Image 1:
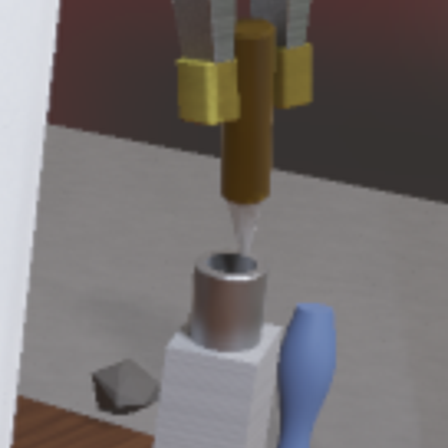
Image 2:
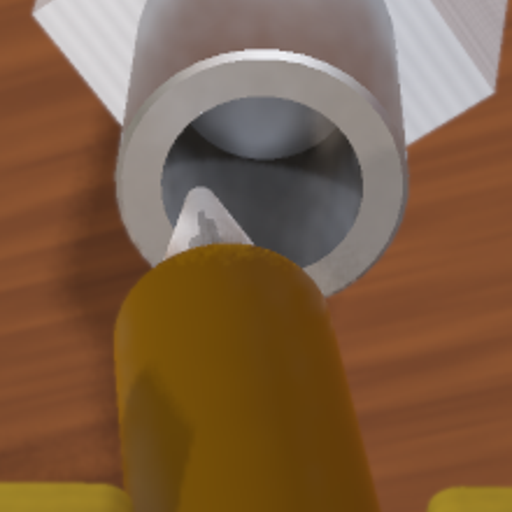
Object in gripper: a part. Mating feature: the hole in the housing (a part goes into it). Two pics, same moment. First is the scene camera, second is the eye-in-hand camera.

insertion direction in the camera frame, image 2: [0.02, -0.55, 0.84]
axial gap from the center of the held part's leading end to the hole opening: 1 mm
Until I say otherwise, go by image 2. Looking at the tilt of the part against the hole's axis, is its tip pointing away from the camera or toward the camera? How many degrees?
away, 2°
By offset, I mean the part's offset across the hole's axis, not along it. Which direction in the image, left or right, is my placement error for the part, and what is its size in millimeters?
Left, 4 mm
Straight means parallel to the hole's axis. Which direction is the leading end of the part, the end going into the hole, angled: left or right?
left
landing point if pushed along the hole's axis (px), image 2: (201, 190)
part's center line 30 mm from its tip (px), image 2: (244, 469)
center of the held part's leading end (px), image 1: (243, 255)
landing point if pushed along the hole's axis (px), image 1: (243, 260)
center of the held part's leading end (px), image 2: (200, 199)
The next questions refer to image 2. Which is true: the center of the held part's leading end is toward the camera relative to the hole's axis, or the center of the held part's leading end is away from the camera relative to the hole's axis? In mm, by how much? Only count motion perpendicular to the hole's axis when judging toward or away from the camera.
0 mm
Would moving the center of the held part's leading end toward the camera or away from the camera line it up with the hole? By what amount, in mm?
0 mm
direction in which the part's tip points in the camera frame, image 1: [0.09, 0.83, 0.55]
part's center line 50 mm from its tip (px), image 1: (248, 66)
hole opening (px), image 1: (231, 263)
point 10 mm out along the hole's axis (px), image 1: (235, 225)
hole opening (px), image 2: (261, 188)
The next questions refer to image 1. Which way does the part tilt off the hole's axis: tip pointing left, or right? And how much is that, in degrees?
right, 4°
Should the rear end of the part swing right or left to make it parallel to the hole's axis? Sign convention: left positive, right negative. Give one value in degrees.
-4
